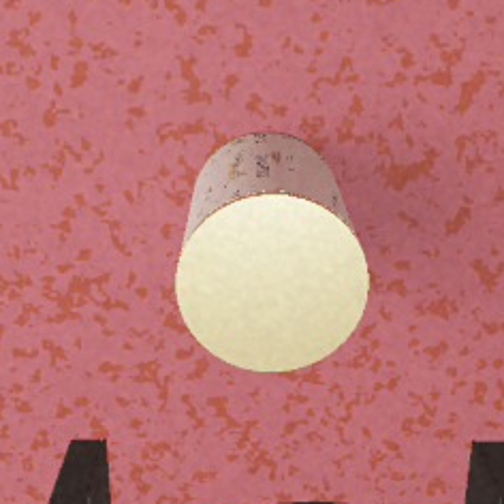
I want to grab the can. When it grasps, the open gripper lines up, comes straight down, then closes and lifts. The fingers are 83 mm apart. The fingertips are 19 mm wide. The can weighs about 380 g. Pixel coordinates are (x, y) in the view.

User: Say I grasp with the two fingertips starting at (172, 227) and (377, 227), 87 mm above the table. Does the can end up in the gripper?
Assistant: Yes.
